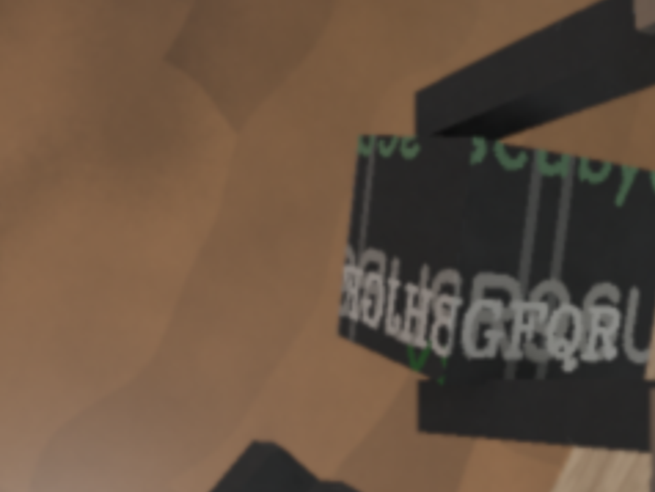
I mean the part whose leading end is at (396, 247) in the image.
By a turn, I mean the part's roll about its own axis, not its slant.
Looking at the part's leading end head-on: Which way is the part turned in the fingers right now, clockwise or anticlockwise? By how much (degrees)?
clockwise, 14 degrees
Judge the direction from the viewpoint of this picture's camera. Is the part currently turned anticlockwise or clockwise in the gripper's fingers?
clockwise
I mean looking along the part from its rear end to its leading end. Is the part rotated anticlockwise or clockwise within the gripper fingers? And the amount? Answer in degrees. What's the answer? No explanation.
anticlockwise, 14 degrees
